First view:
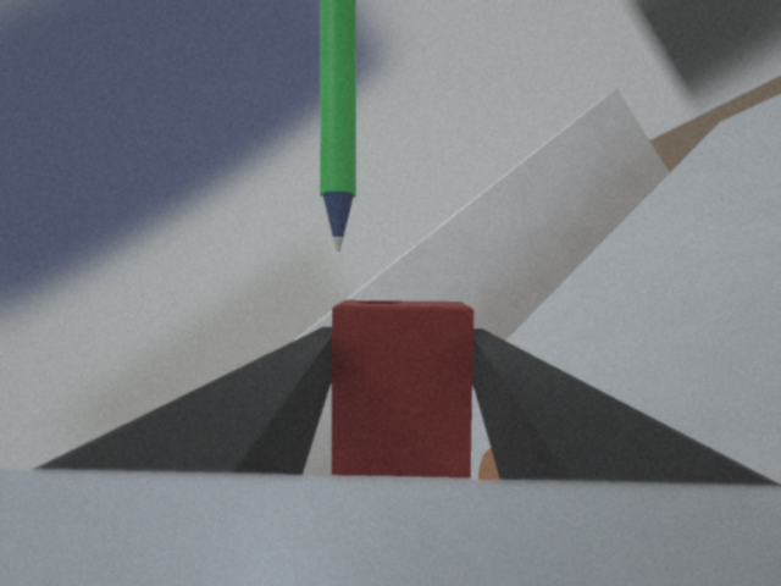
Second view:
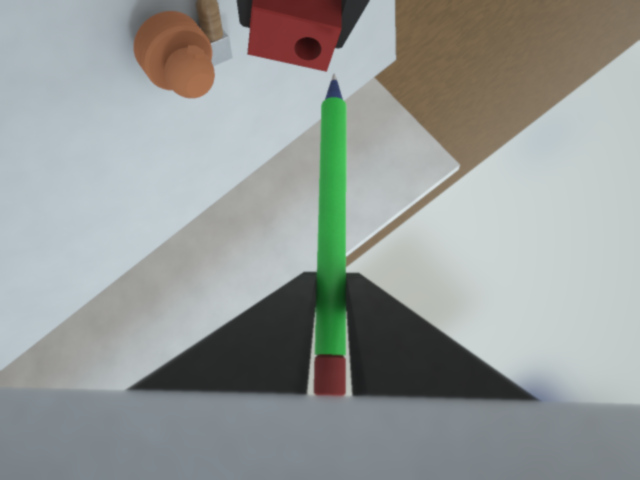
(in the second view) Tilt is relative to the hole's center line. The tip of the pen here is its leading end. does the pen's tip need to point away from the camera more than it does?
yes
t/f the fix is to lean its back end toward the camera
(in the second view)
true
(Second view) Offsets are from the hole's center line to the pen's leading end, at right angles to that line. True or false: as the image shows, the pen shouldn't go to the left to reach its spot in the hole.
False
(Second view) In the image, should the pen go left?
Yes
